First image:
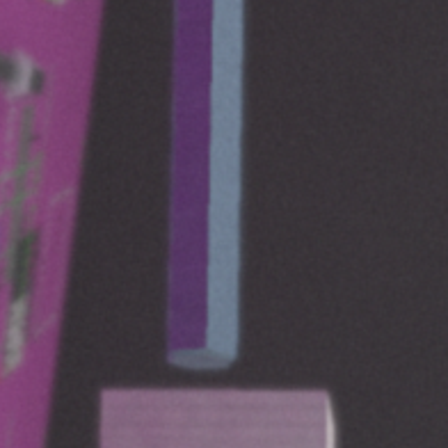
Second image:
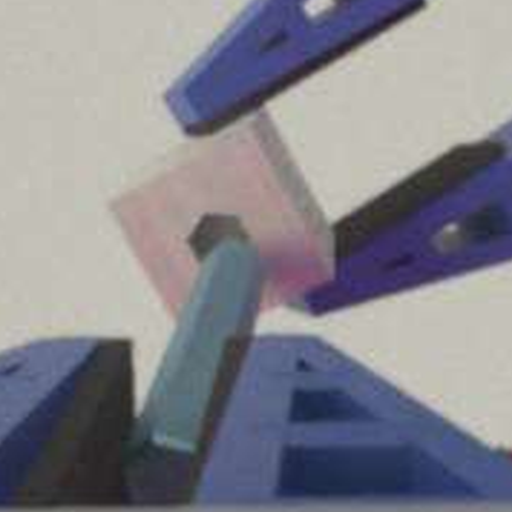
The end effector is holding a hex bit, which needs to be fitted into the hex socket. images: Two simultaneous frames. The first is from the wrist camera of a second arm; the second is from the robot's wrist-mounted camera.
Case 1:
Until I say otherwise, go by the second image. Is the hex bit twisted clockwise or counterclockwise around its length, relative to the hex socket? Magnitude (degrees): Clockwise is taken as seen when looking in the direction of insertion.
13° clockwise
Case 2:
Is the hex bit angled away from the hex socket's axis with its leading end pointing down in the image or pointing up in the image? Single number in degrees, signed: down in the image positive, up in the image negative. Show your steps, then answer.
Leading end at (235, 266)
50 mm back along its center line: (184, 427)
If it were straight, that would be at (184, 427)
The difference has a component of 0.0 px up in the image
At about 12.87 px/mm, that's 0.0 / 12.87 = 0.0 mm
Its rear end leans asin(0.0 / 50) = 0° that way
Final answer: 0
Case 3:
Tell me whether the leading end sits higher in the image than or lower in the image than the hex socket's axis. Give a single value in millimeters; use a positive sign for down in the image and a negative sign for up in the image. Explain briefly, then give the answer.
Leading end at (235, 266), hex socket at (219, 241)
Gap along the axis ≈ 4.5 mm
Pushed straight in, it lands at (238, 256)
Its miss has a component of 14.8 px down in the image
Scale that way ≈ 8.7 px/mm
Offset = 14.8 / 8.7 = 1.7 mm
Final answer: 1.7
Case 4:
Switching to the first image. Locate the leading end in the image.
(201, 362)
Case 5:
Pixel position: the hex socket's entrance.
(228, 411)
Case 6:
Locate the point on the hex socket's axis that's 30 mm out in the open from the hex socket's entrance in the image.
(233, 104)
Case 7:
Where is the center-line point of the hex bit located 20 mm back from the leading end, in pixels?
(205, 155)
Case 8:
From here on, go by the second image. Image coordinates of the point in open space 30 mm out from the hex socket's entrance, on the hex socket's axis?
(191, 314)
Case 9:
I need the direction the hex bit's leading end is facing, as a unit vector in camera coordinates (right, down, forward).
[-0.01, -0.22, 0.97]
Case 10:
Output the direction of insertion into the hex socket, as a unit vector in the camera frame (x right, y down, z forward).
[-0.01, -0.22, 0.97]
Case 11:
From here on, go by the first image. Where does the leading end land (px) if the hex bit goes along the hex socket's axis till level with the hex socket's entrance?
(200, 409)
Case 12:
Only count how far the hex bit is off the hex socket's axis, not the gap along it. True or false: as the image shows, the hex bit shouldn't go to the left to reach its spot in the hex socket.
True
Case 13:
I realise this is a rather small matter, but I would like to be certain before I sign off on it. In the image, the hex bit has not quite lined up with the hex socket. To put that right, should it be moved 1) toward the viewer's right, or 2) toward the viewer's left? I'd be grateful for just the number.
1
